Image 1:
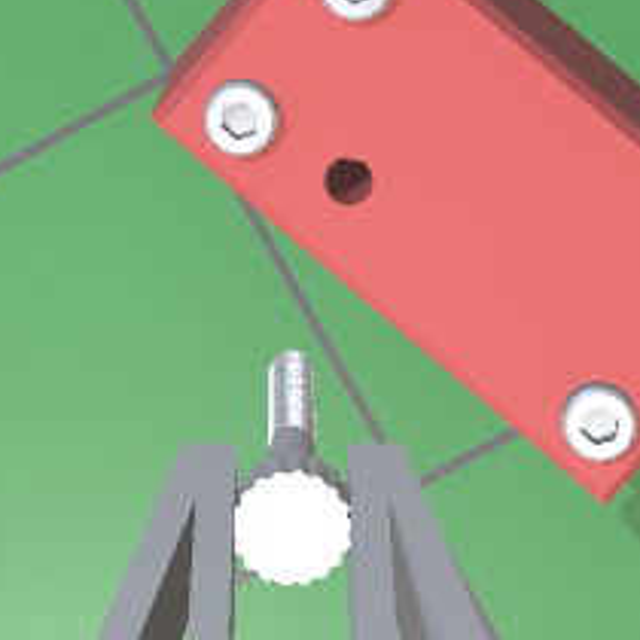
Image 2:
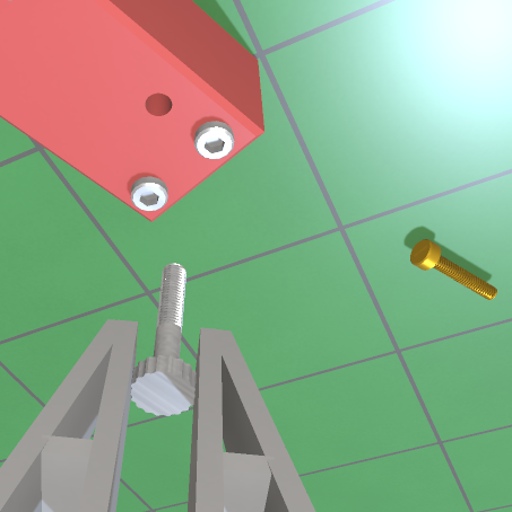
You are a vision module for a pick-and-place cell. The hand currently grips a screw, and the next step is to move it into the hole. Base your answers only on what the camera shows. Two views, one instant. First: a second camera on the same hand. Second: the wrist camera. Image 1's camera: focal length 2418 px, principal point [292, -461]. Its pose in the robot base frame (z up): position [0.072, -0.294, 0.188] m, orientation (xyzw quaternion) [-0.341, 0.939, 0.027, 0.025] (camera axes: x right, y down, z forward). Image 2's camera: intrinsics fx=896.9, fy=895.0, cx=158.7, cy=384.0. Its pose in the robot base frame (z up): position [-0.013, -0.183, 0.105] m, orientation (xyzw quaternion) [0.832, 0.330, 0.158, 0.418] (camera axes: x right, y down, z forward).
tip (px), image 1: [291, 370]
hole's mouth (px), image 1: [348, 181]
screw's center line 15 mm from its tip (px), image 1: [291, 484]
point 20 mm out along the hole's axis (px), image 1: [337, 261]
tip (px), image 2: [174, 271]
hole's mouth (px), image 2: [158, 104]
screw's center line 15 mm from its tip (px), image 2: [166, 360]
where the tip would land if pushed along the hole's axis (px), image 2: [174, 93]
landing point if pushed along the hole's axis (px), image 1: [320, 205]
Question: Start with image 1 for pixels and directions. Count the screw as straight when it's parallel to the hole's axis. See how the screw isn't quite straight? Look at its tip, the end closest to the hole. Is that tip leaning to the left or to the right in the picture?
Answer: Left
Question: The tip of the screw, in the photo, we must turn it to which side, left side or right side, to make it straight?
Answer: right
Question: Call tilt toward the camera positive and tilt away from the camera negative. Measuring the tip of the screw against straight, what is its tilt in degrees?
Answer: +5°
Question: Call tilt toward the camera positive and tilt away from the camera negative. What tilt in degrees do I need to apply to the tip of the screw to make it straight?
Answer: -5°
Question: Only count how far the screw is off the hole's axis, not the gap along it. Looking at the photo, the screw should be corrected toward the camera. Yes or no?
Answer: Yes
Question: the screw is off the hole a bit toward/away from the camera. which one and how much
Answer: away, 2.4 mm
